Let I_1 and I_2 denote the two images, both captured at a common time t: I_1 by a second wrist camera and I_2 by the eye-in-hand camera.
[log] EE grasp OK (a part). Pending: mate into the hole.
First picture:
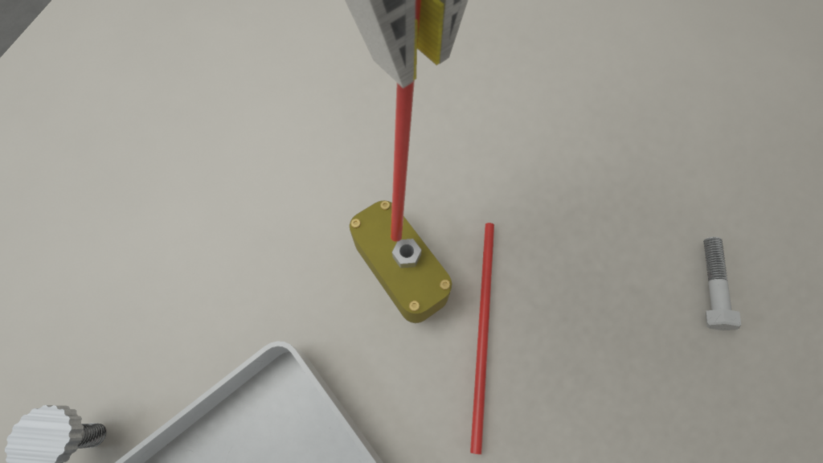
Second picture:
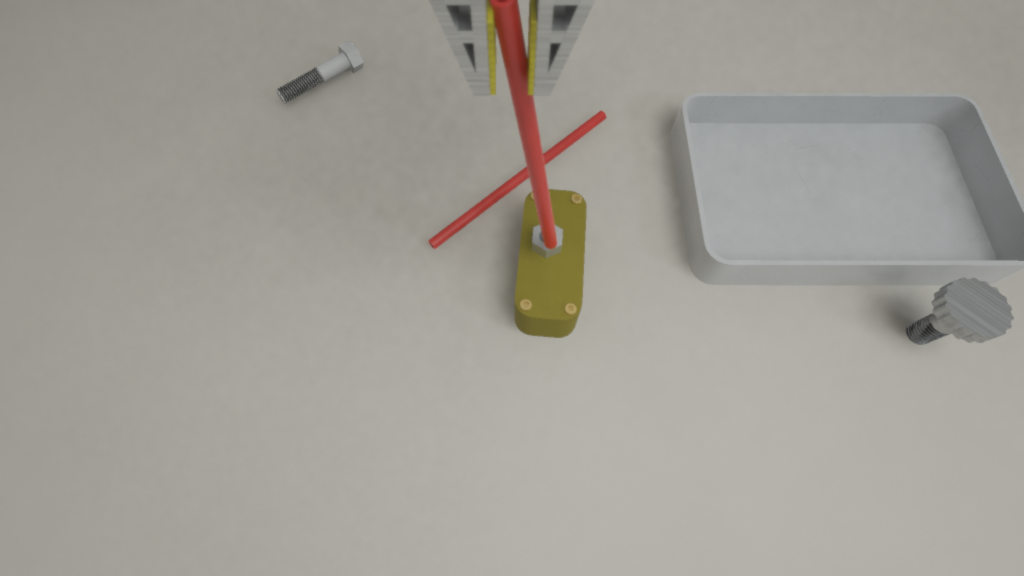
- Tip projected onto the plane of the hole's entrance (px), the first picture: (396, 242)

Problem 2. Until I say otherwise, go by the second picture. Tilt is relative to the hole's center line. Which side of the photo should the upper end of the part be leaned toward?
The right.

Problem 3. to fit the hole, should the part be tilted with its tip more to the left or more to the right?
left
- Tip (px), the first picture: (396, 236)

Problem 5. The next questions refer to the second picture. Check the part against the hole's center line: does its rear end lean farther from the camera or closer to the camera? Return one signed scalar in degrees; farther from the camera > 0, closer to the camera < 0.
-6
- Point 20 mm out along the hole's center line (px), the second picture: (550, 213)
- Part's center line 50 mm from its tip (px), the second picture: (540, 188)
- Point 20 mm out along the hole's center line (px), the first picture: (406, 237)
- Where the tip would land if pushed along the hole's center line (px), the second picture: (549, 250)
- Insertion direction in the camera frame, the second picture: [0.00, 0.40, 0.92]

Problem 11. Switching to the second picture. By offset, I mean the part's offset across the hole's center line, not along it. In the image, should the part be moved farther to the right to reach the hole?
No

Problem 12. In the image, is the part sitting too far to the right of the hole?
Yes
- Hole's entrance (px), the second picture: (547, 235)
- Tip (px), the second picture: (550, 242)
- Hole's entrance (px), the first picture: (406, 251)
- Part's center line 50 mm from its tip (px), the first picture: (399, 178)

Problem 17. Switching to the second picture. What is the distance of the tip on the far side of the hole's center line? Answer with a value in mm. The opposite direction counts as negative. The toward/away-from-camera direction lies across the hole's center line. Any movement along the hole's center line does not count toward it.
-8

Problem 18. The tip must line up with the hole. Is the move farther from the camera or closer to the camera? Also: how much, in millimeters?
Farther, 8 mm
